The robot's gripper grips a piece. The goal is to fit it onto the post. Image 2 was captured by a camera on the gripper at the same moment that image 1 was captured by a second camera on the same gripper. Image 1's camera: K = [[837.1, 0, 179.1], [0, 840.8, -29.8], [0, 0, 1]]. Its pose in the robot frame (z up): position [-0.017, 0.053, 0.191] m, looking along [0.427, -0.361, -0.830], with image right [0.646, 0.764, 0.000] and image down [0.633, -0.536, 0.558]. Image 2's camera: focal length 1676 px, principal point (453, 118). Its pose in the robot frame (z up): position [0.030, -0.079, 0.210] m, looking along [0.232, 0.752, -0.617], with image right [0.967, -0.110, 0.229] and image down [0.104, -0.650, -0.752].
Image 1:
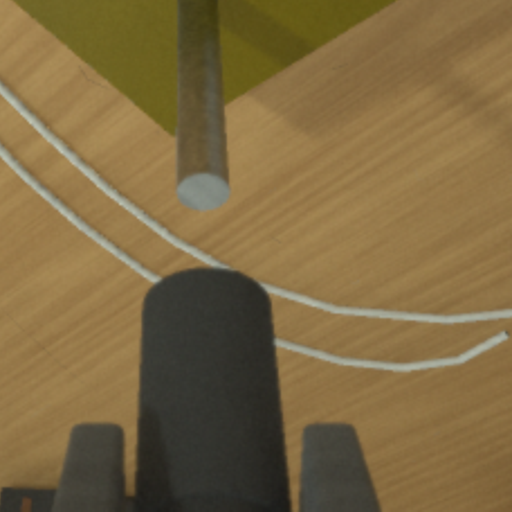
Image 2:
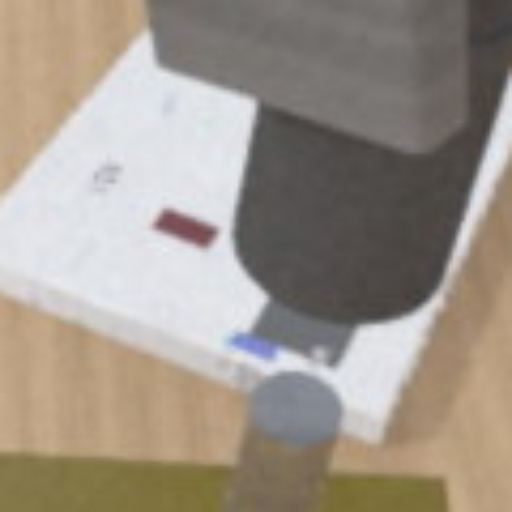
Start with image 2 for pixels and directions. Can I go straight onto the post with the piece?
Yes. It's lined up and straight, so slide it straight on.
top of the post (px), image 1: (203, 192)
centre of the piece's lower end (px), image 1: (206, 306)
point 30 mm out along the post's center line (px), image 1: (210, 424)
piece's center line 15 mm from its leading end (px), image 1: (210, 440)
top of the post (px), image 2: (297, 407)
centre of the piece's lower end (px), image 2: (339, 247)
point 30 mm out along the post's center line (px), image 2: (380, 95)
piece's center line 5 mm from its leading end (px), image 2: (354, 193)
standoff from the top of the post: 16.6 mm
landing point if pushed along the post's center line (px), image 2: (297, 407)
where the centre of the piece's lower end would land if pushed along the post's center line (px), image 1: (203, 192)
